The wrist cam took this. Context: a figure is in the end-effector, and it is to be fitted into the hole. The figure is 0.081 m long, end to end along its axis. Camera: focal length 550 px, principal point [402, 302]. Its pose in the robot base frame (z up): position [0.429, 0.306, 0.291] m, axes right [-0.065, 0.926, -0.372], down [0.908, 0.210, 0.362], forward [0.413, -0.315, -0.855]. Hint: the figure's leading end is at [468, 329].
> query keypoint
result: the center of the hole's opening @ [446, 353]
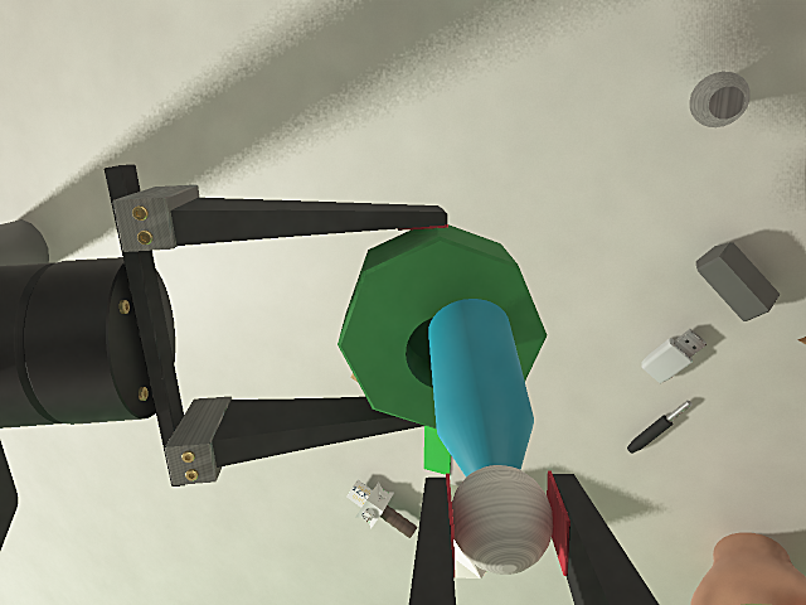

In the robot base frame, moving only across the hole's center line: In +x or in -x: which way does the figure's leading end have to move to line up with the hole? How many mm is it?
12 mm +x
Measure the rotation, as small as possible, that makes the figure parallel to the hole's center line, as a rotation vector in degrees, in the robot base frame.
[2, -19, 8]
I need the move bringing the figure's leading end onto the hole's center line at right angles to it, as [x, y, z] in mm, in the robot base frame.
[11.6, -5.2, 3.4]
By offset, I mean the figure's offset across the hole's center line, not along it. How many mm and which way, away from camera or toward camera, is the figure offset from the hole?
9 mm toward the camera.
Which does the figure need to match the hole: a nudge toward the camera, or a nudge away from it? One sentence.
It needs a nudge away from the camera.
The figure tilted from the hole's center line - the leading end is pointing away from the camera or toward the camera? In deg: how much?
20.1° toward
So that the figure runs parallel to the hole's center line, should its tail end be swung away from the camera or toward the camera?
Toward
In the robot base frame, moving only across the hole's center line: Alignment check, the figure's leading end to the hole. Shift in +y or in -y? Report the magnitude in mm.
5 mm -y
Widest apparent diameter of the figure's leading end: 78 px
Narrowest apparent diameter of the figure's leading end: 57 px
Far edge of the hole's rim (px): [456, 388]
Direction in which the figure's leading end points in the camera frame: [-0.02, -0.63, 0.78]
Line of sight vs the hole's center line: 24.3°
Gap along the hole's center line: 6 mm
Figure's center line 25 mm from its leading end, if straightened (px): [479, 360]
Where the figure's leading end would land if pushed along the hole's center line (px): [466, 323]
